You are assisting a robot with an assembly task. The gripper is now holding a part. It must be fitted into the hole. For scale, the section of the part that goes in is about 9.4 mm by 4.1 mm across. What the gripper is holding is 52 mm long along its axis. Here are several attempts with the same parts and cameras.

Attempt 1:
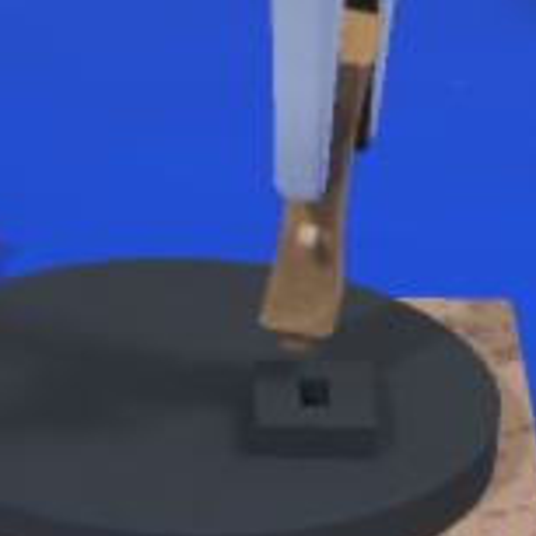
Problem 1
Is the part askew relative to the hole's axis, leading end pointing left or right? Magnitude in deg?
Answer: Left, 4 degrees

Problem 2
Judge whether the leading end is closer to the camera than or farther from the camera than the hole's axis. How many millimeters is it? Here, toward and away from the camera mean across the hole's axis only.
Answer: Farther, 12 mm
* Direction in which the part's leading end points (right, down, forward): [-0.06, 0.76, 0.65]

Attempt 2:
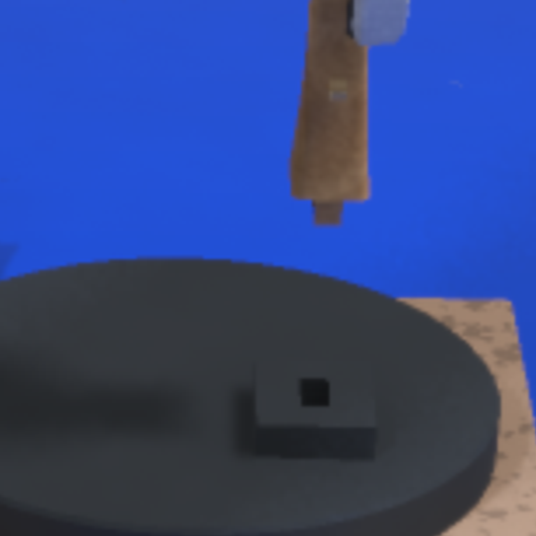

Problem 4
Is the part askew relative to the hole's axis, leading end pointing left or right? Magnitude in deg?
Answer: 0 degrees

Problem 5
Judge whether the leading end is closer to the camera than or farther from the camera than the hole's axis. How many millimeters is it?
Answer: 0 mm
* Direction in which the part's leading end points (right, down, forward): [-0.01, 0.84, 0.54]

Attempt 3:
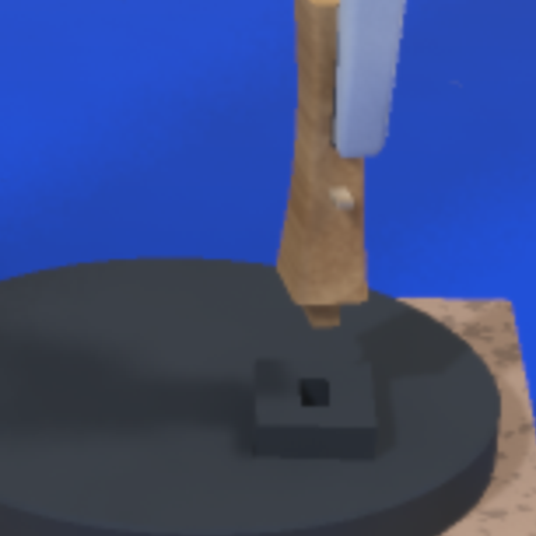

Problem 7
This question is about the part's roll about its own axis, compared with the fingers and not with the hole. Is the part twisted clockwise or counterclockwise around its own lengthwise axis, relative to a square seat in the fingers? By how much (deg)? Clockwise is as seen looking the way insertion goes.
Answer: 0 degrees

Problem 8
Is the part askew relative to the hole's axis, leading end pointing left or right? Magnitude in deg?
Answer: 0 degrees

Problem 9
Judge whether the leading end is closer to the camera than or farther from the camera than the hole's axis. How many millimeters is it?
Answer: Farther, 5 mm
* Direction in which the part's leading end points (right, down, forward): [-0.01, 0.84, 0.54]

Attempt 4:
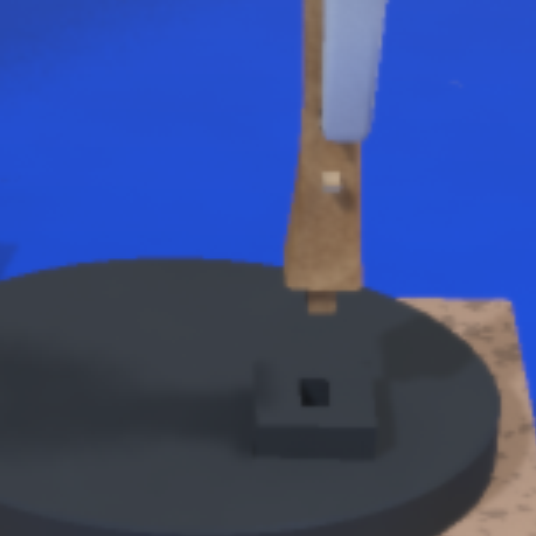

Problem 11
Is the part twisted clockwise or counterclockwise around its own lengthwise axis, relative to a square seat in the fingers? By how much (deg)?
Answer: 0 degrees

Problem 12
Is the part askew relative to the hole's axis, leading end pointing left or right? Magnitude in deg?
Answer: 0 degrees

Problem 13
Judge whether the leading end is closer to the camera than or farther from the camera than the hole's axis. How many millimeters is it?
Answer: 0 mm
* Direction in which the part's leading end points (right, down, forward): [-0.01, 0.84, 0.54]

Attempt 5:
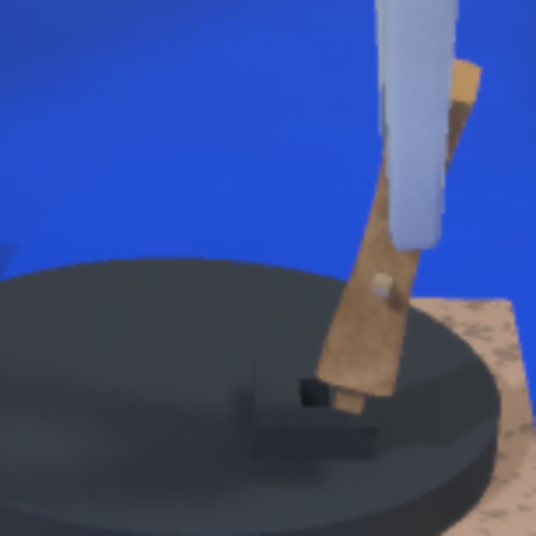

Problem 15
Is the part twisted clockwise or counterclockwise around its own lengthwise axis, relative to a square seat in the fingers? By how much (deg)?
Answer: Clockwise, 8 degrees

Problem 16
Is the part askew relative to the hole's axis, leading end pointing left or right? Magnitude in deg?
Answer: Left, 10 degrees

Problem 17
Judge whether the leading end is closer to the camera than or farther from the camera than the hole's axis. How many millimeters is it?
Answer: Closer, 13 mm
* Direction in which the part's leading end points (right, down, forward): [-0.18, 0.81, 0.55]

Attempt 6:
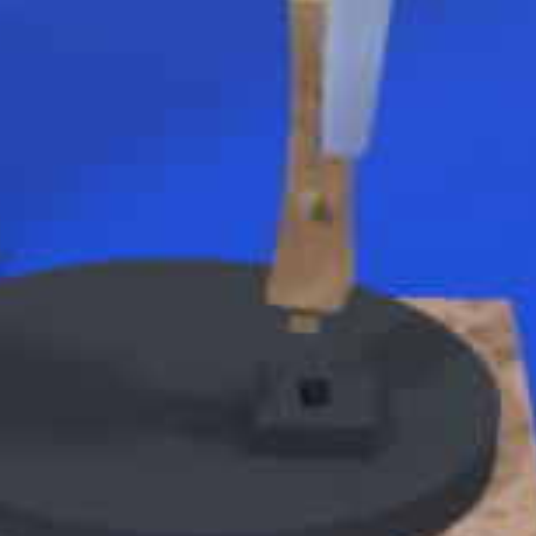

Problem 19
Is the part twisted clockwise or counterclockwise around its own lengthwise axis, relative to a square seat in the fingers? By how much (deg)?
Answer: Clockwise, 16 degrees

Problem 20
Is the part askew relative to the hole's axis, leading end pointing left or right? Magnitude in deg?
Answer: Left, 1 degree

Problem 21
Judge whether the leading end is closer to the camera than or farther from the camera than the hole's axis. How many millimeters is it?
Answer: Closer, 1 mm
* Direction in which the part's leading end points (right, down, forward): [-0.03, 0.86, 0.51]

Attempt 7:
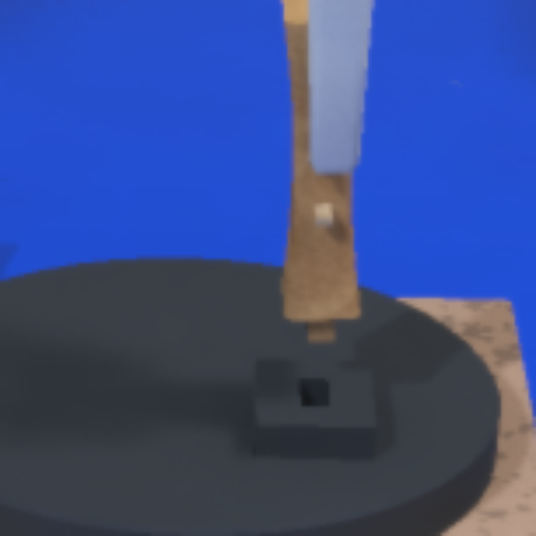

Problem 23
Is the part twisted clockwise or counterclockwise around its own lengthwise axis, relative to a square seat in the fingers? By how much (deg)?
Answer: 0 degrees

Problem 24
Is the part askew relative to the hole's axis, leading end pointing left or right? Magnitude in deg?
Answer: Right, 3 degrees

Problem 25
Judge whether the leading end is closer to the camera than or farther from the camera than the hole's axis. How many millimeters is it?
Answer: Farther, 4 mm
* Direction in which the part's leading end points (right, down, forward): [0.04, 0.84, 0.55]
